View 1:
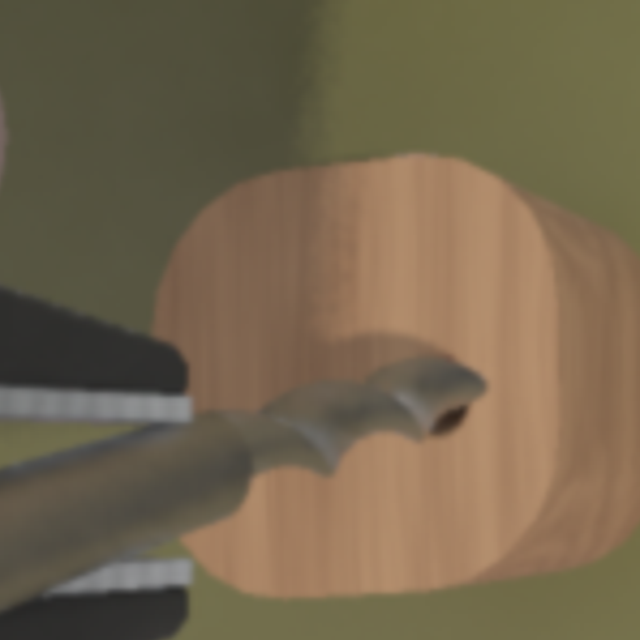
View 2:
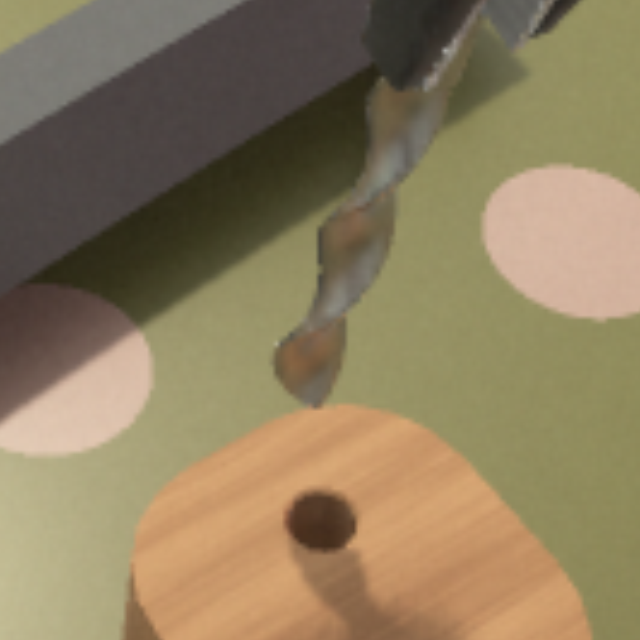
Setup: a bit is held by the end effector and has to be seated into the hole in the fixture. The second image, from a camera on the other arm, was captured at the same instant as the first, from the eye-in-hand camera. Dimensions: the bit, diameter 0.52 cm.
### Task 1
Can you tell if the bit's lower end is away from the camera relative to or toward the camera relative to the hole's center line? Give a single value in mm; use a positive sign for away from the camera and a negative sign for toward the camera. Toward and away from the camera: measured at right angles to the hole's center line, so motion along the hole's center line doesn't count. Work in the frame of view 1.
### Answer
-5.9

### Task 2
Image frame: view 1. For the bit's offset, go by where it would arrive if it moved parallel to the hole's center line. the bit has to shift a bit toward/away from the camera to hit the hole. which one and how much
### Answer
away, 5.9 mm

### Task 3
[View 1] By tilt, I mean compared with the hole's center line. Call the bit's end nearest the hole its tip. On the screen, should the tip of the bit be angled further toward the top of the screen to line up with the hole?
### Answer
No

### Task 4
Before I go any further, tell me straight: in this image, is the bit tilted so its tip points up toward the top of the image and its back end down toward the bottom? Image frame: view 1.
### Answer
Yes
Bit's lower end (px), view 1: (453, 389)
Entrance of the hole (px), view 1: (433, 395)
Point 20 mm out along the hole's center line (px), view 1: (310, 379)
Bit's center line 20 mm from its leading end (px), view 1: (317, 431)
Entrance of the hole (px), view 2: (322, 520)
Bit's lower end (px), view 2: (297, 384)
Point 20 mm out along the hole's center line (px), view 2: (360, 366)
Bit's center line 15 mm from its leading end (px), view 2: (351, 247)
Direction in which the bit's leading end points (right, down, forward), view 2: [-0.17, 0.49, 0.86]
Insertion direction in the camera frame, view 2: [-0.04, 0.42, 0.91]
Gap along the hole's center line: 10.7 mm
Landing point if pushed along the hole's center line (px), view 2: (281, 464)
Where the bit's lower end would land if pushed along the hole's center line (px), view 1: (509, 396)

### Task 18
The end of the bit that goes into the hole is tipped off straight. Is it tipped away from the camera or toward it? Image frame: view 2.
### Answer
toward
